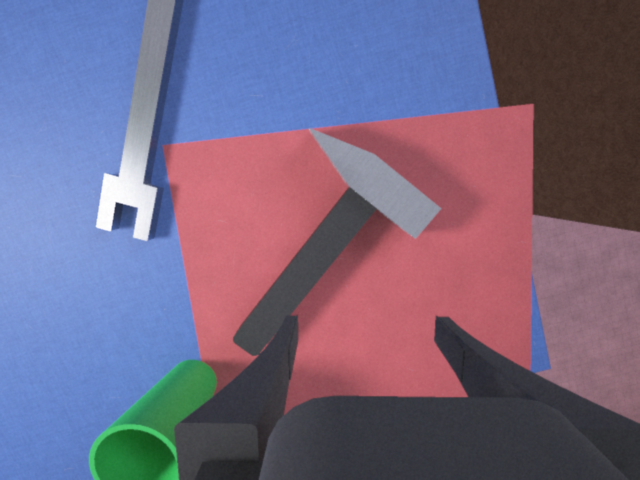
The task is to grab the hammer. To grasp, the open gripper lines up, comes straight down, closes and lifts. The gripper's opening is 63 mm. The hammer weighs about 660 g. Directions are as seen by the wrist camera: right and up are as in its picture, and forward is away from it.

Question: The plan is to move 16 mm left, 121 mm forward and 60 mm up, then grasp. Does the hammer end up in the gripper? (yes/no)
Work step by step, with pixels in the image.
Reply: Open fingertips: (288, 217) and (363, 217)
Their height above the table: 5 mm
Way in: a finger hits the hammer at (367, 211).
Answer: no
